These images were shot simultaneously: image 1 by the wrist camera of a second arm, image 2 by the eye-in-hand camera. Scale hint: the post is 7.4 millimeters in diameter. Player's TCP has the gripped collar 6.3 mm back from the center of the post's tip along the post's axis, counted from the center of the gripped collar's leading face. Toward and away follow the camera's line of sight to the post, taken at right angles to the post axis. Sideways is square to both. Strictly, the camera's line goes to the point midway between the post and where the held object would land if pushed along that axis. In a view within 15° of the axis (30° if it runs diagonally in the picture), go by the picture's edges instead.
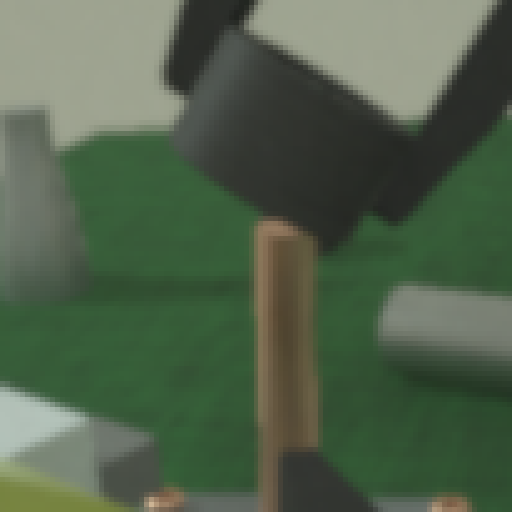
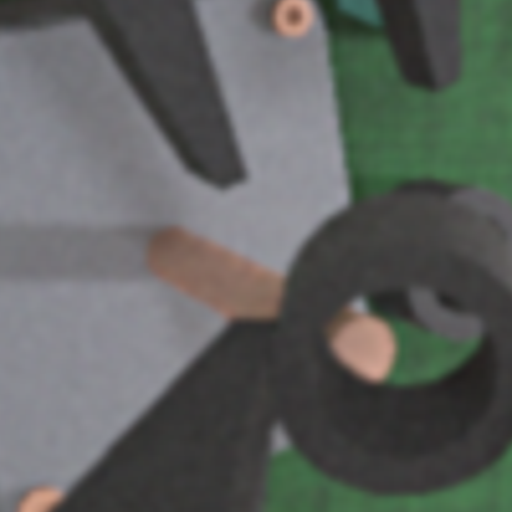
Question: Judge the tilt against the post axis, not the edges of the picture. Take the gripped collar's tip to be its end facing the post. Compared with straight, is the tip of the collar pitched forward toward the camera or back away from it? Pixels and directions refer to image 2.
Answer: The tip is pitched back away from the camera.
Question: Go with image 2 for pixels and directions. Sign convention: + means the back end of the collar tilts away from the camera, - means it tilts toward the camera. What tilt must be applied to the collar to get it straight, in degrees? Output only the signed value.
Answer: +22
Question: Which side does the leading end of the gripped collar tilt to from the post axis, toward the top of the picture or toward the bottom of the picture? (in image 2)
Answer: up
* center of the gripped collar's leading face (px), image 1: [259, 187]
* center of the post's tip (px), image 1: [285, 226]
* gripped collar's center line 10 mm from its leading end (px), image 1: [302, 113]
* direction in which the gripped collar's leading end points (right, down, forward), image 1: [-0.50, 0.84, 0.20]
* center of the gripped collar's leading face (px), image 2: [405, 307]
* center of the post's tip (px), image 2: [361, 353]
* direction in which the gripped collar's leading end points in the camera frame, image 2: [-0.09, -0.23, 0.97]
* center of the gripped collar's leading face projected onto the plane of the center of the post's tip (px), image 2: [374, 293]
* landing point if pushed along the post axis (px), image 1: [260, 239]
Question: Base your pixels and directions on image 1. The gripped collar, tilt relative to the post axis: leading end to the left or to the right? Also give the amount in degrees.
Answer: 31° left
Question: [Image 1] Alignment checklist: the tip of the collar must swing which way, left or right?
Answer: right
